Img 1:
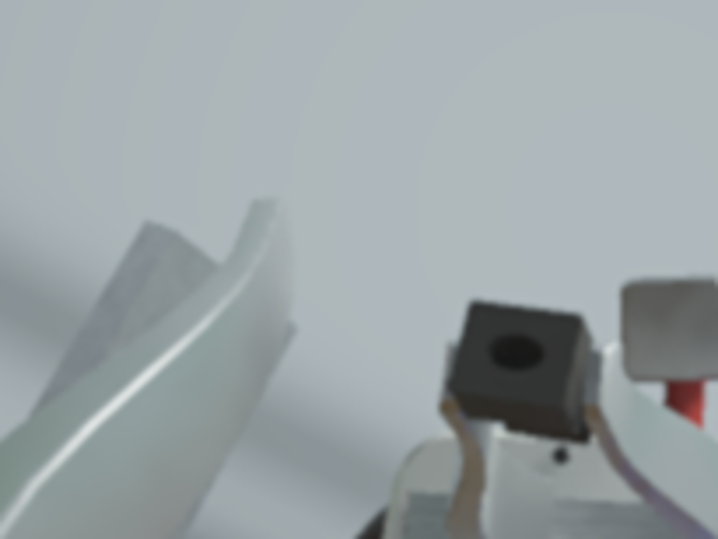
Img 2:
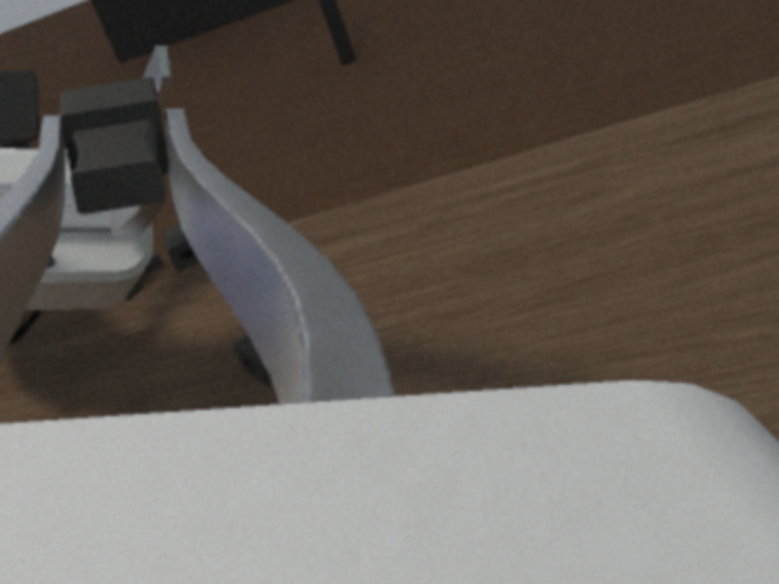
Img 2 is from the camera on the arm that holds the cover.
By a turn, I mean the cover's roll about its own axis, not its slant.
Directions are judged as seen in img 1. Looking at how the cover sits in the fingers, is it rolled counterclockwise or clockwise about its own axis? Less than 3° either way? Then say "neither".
Clockwise

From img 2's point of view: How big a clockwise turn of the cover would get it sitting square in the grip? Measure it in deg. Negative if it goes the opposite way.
6

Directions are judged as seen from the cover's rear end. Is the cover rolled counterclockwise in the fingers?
Yes

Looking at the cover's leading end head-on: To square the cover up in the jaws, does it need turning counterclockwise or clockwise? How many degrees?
6° counterclockwise
